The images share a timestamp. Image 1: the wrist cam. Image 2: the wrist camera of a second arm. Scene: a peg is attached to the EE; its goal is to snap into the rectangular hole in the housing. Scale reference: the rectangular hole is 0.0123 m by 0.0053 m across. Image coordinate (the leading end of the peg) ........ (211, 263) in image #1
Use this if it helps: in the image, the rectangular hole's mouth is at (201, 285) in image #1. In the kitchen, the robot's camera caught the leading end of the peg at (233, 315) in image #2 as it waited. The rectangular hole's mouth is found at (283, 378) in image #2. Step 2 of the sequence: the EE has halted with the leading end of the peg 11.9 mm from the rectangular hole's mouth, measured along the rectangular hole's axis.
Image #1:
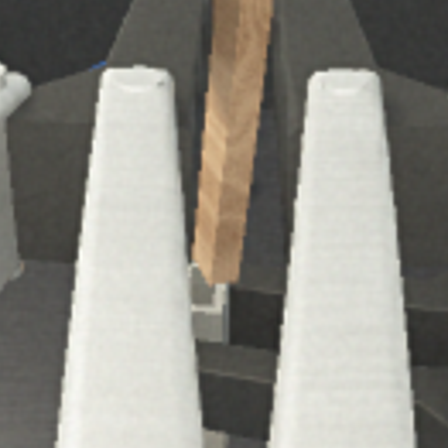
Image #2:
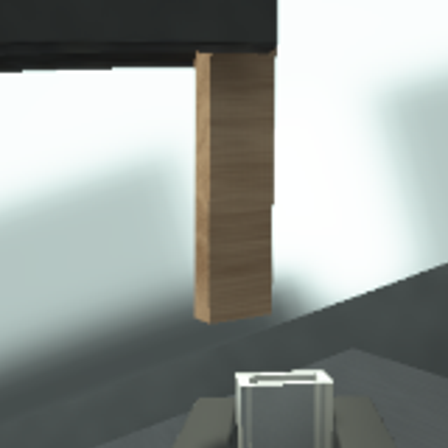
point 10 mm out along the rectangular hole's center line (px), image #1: (200, 242)
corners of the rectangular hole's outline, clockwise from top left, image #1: (191, 265), (218, 267), (212, 306), (183, 304)
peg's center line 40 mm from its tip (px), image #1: (234, 55)
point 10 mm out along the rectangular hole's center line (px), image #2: (282, 322)
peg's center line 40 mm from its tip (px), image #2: (235, 74)
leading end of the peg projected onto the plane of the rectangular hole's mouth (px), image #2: (235, 384)
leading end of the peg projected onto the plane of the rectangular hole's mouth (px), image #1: (212, 315)
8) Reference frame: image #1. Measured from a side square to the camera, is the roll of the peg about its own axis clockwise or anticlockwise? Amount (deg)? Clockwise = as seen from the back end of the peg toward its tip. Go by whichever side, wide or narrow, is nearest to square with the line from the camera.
anticlockwise, 24°
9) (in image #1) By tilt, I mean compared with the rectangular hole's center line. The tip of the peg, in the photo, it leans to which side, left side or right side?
left
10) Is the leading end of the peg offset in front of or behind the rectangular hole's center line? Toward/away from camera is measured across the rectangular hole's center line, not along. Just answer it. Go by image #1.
in front
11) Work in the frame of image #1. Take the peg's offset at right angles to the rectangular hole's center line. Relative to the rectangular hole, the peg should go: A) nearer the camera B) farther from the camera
B
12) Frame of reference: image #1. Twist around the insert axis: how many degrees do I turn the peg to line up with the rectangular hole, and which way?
26°, clockwise
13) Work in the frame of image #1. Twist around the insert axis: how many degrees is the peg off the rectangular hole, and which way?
26°, counterclockwise
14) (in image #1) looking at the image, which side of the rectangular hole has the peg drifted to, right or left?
right
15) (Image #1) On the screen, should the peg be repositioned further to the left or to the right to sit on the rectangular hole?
It should be repositioned further to the left.
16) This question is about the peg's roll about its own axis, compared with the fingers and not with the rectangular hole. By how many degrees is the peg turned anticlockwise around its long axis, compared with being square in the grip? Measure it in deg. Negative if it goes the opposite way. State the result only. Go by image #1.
+22
